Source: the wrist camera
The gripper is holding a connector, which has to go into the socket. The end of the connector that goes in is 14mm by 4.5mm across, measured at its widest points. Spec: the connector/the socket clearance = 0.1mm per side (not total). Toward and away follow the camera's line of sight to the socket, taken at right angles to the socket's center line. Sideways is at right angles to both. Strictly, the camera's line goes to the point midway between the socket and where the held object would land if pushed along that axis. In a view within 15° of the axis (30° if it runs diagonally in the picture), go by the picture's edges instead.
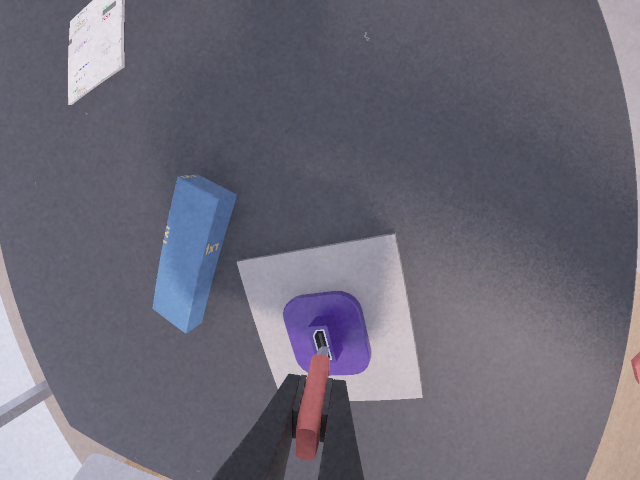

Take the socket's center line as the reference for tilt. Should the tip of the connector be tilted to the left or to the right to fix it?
The tip should be tilted to the right.
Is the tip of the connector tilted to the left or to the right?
The tip is tilted to the left.
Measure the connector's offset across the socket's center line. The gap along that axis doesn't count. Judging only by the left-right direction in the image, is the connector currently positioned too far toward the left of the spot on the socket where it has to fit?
No
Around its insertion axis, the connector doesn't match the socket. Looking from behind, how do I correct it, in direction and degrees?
Counter-clockwise by 18.8°
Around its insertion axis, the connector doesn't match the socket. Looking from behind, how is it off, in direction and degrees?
Clockwise by 18.8°
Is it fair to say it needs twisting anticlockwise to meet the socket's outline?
Yes
